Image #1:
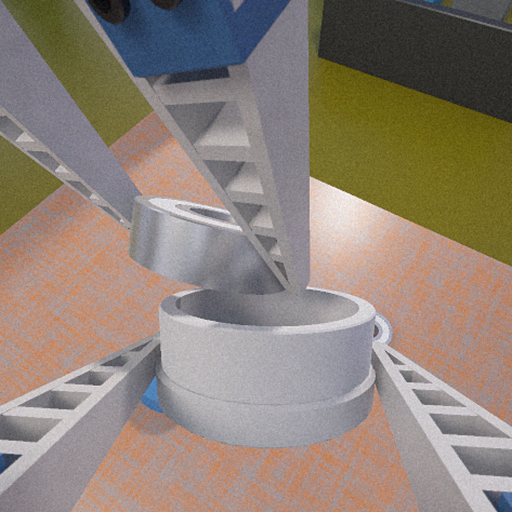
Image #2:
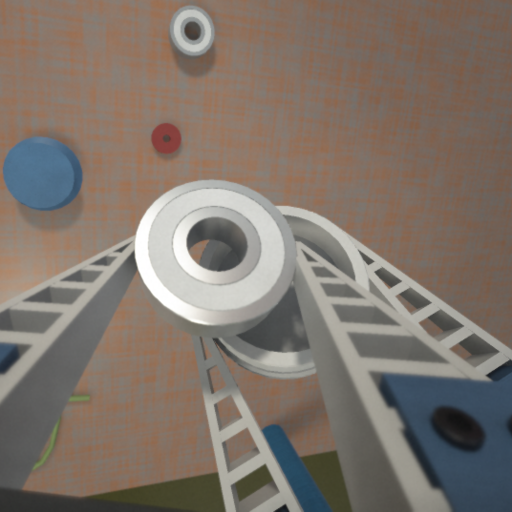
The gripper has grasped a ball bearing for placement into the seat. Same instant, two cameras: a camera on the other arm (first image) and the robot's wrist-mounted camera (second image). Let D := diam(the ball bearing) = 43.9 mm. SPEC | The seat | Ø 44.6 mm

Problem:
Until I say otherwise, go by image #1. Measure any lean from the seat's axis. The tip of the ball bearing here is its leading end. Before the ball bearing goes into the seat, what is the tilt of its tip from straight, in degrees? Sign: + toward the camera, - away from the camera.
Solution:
-6°
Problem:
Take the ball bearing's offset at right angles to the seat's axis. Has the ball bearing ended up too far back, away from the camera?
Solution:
Yes
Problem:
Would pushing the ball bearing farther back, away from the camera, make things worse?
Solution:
Yes
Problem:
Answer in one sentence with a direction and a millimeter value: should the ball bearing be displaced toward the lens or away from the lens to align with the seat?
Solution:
It should be displaced 13.6 mm toward the lens.
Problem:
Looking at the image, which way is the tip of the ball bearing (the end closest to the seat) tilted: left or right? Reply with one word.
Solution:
left
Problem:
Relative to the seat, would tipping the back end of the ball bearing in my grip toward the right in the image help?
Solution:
No
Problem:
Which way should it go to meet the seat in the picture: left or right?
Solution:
Right
